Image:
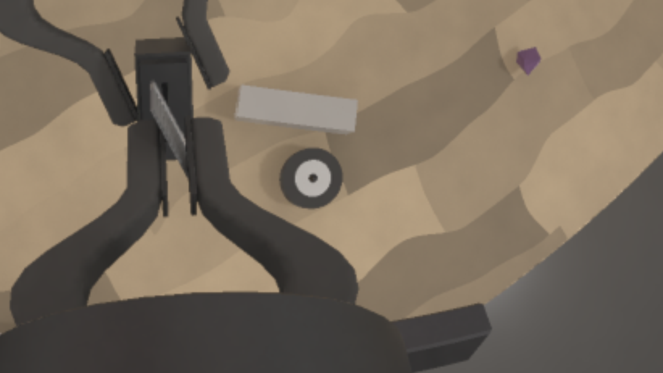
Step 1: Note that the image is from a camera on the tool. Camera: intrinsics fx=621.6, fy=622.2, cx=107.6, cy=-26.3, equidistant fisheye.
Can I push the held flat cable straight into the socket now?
Not yet. Tilt the held flat cable's back end 6° away from the camera, pivoting on its tip. Twist it 25° clockwise, as seen from its back end. Shift the held flat cable 5 mm away from the camera. Then push it straight in.
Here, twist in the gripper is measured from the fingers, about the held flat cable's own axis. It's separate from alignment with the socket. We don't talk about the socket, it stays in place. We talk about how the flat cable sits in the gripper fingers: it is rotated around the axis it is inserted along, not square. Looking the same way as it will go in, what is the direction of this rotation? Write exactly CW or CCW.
CCW
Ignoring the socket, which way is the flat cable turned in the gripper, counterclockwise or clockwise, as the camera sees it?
It's turned counterclockwise in the gripper.
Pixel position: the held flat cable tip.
[167, 108]
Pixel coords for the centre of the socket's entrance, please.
[165, 113]
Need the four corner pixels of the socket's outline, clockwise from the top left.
[161, 83], [167, 83], [169, 142], [164, 142]
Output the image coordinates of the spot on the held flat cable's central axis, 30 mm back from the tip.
[170, 141]
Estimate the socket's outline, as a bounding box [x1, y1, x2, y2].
[161, 83, 169, 142]
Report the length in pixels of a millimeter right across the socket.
3.9
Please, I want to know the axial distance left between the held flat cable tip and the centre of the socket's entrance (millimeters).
9 mm
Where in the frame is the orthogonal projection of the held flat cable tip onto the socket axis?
[166, 126]
